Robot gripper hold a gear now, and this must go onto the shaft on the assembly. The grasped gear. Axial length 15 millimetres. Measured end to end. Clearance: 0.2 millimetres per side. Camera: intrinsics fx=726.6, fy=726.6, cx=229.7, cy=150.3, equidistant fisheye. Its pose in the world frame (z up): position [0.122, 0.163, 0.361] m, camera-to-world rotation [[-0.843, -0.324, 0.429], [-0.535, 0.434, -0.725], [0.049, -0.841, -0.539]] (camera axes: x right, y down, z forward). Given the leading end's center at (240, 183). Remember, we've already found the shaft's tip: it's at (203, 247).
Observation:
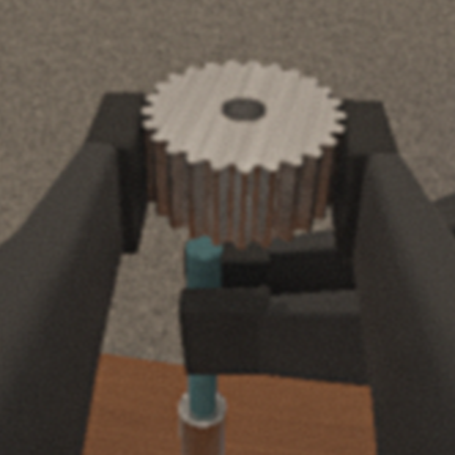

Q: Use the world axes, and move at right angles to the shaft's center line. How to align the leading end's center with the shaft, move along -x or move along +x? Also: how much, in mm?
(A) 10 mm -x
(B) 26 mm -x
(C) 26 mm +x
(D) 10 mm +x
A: D
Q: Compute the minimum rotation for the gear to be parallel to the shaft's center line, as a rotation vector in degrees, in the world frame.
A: [1, 0, 0]
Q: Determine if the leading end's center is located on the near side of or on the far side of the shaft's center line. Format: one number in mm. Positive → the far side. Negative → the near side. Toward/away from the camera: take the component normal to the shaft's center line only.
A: -9
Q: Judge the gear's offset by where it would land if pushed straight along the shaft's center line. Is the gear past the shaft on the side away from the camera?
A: No
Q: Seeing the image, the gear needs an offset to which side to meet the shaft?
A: The left
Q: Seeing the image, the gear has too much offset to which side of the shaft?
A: The right
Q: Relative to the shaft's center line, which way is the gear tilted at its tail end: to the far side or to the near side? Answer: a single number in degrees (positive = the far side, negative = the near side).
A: -1
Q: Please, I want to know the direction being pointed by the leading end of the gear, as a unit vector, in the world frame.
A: [0.01, -0.06, -1.00]
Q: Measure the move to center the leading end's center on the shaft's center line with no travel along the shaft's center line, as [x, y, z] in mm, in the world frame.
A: [10.3, -4.5, 0.2]
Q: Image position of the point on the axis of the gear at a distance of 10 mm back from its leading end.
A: (242, 134)
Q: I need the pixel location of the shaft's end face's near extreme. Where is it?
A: (203, 259)
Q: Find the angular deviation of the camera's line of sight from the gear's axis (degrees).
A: 52 degrees
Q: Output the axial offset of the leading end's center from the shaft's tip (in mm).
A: 23 mm
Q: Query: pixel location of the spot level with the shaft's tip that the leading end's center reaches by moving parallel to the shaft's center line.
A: (235, 281)
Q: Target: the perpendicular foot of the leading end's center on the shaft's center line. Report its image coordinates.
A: (204, 151)
